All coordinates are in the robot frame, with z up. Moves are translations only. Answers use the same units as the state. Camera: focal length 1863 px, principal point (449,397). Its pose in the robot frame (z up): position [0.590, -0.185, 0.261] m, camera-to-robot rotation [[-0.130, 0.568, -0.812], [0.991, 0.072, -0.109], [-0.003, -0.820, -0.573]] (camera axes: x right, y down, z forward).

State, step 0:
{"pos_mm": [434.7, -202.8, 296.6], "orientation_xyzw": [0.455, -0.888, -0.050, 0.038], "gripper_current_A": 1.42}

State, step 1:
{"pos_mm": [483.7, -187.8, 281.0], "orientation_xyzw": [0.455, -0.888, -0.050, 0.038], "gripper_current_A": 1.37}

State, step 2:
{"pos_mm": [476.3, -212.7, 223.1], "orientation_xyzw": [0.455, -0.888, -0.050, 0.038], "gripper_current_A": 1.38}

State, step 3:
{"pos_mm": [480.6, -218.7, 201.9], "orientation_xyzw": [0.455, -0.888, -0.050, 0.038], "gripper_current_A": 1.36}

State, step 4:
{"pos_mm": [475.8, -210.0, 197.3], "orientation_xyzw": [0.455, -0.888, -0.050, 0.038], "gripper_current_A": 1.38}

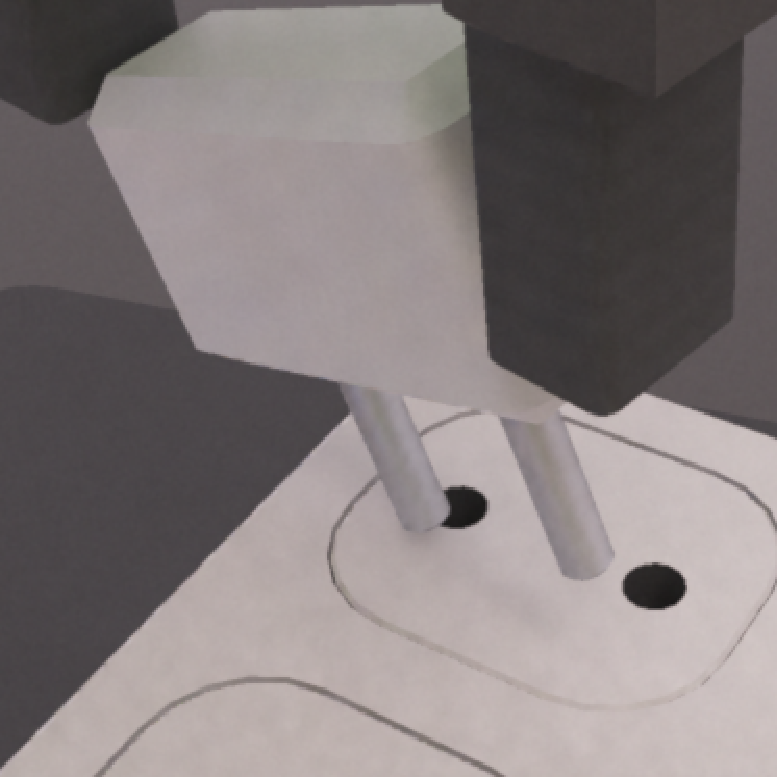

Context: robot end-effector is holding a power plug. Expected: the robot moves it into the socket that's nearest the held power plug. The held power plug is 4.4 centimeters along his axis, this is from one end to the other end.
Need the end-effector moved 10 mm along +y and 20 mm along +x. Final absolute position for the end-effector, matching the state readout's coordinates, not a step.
[495.8, -200.0, 197.3]
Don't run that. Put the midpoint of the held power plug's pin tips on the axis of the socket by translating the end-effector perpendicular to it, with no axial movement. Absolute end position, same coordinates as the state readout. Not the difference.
[471.2, -206.7, 198.0]
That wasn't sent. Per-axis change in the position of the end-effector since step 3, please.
[-4.8, 8.7, -4.6]
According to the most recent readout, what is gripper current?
1.38 A
